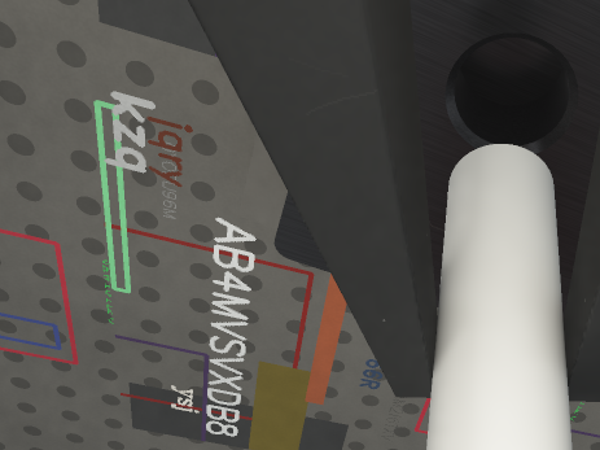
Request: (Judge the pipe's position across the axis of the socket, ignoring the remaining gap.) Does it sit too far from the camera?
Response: No.

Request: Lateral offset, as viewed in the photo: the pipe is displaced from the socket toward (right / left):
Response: Left

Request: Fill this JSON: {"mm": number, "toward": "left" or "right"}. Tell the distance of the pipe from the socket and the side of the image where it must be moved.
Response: {"mm": 2, "toward": "right"}
